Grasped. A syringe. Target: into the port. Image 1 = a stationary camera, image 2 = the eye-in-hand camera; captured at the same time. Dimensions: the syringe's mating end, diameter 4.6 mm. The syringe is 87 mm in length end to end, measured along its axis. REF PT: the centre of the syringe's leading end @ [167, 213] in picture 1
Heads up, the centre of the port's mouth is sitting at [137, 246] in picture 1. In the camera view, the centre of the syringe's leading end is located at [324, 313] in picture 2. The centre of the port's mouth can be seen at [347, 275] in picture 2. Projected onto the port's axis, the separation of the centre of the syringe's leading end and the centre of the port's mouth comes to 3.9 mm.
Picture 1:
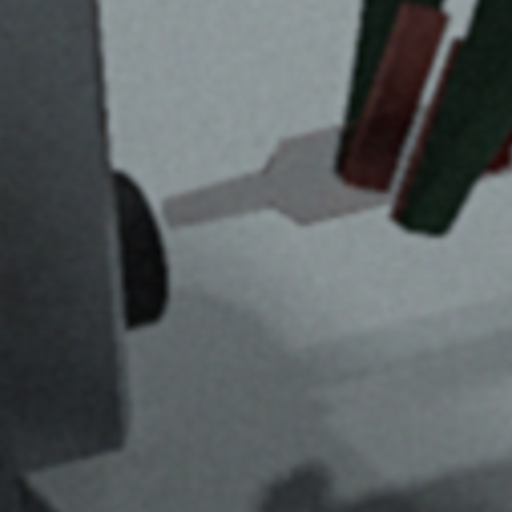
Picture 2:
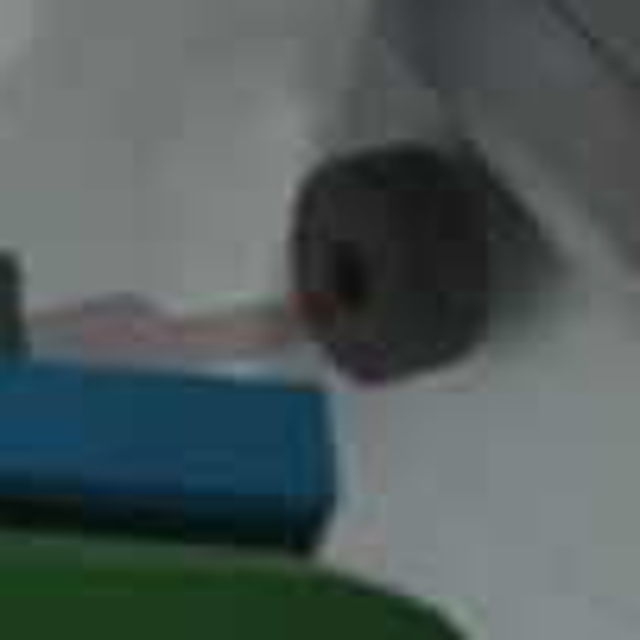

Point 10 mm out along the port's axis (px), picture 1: [217, 226]
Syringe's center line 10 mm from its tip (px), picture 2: [210, 342]
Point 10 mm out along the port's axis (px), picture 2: [236, 303]
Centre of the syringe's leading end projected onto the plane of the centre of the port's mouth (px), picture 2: [367, 301]
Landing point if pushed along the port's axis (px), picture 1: [135, 221]

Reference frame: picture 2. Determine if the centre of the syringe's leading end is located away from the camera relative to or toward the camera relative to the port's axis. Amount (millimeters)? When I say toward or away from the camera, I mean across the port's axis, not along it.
2.0 mm toward

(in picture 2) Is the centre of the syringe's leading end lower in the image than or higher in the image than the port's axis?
Lower

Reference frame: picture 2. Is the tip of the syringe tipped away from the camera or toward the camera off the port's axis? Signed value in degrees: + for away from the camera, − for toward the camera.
0.0

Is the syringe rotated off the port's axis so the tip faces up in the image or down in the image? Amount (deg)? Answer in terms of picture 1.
0.0 degrees
